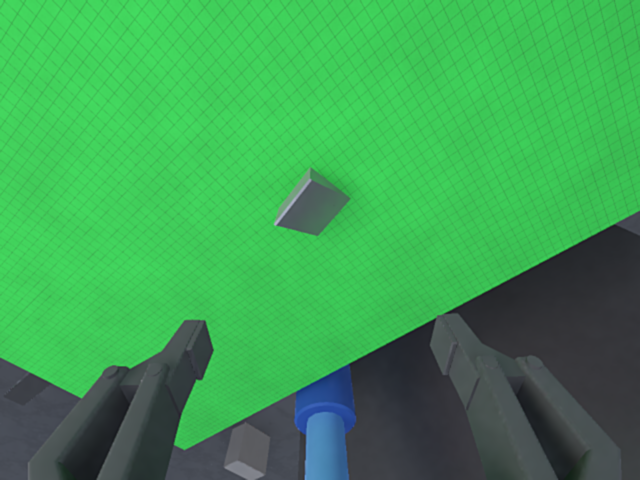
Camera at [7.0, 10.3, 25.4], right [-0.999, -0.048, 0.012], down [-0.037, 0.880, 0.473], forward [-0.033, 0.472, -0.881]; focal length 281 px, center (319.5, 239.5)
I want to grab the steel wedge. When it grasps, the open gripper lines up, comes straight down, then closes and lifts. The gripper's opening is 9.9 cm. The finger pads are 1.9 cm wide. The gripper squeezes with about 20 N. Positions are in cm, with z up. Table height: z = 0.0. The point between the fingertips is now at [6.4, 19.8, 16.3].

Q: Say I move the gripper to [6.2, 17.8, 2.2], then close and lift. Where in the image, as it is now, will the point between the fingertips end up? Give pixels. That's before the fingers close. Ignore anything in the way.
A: [322, 189]

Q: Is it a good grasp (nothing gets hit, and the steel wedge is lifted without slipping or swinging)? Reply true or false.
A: false

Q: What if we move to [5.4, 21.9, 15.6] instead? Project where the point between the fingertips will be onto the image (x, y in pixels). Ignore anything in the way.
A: [338, 352]

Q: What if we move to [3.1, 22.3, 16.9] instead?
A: [388, 381]

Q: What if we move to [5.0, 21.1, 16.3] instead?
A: [350, 352]

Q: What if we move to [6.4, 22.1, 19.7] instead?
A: [320, 443]
